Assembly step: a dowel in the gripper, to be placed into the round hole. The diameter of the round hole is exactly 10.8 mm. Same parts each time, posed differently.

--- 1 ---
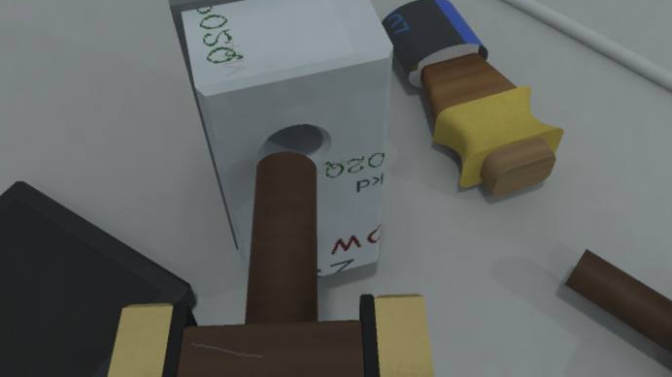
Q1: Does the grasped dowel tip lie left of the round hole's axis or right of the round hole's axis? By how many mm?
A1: 2.4 mm left
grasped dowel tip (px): [286, 170]
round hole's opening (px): [295, 149]

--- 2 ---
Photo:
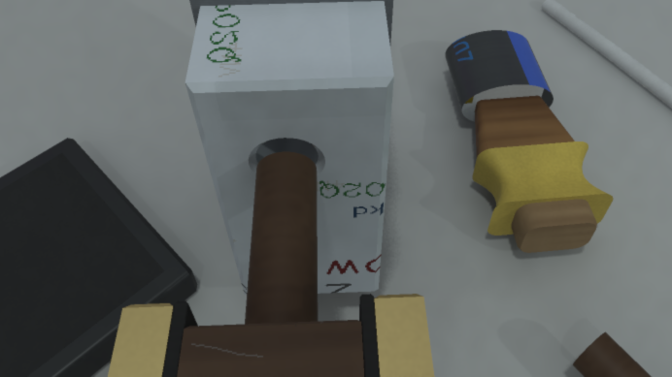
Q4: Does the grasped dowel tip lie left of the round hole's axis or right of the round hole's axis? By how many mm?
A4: 0.0 mm
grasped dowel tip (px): [286, 170]
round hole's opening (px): [287, 162]

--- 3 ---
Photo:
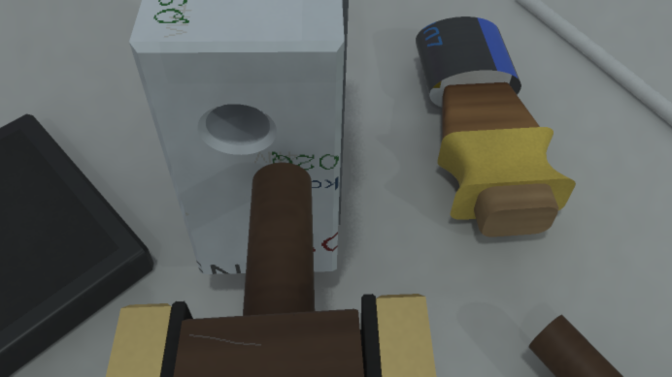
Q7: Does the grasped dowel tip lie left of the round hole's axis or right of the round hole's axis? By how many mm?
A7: 8.2 mm right
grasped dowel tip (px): [282, 182]
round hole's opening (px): [237, 130]

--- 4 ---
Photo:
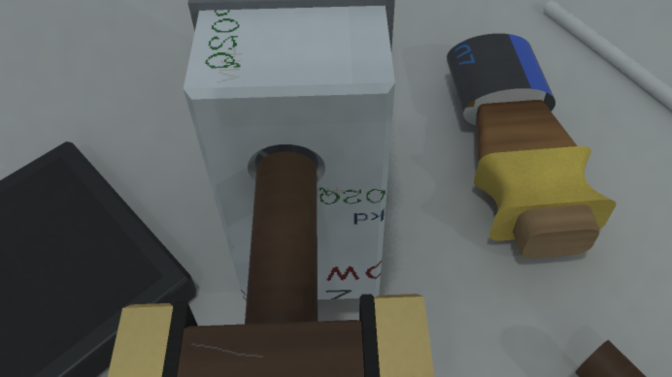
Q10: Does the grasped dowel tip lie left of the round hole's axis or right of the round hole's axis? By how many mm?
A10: 0.0 mm
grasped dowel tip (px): [286, 170]
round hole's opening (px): [286, 168]

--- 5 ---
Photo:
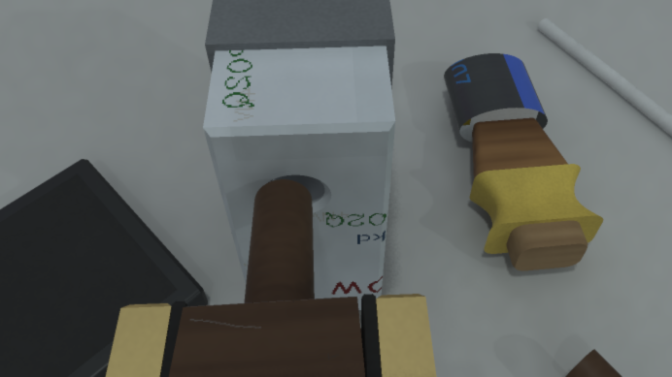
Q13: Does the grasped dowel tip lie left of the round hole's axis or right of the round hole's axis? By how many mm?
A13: 2.2 mm left
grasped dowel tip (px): [283, 202]
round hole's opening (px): [295, 196]

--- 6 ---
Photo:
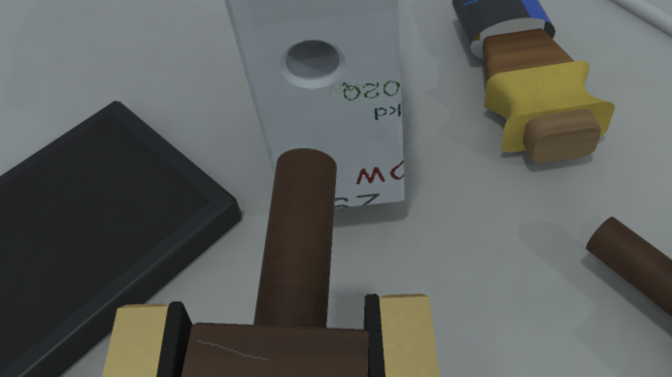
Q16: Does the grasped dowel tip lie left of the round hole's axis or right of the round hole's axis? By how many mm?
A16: 1.9 mm left
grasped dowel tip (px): [306, 166]
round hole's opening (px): [312, 64]

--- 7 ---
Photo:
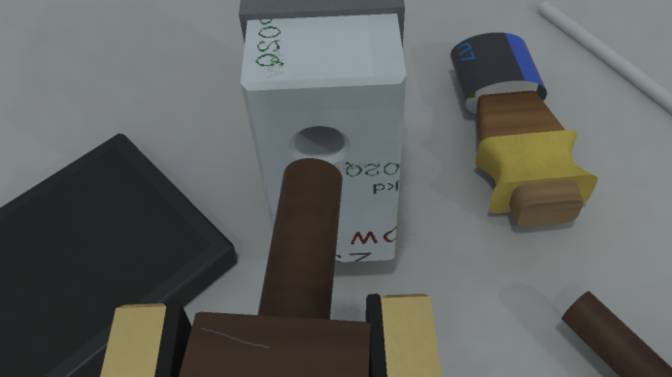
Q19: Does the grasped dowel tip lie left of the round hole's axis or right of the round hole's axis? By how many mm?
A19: 1.3 mm left
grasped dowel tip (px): [313, 177]
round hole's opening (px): [319, 146]

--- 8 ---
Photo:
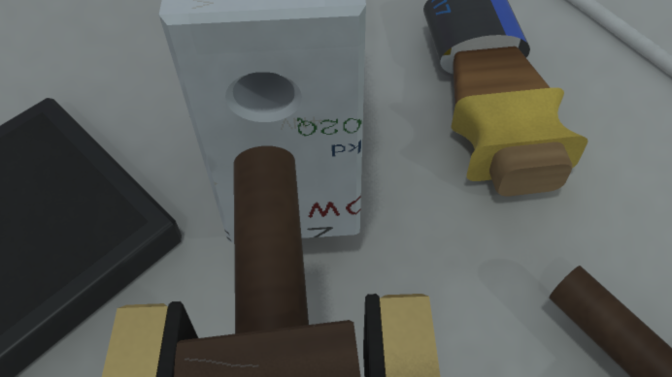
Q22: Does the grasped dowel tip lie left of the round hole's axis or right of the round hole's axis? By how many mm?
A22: 0.4 mm right
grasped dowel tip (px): [264, 163]
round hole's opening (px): [263, 98]
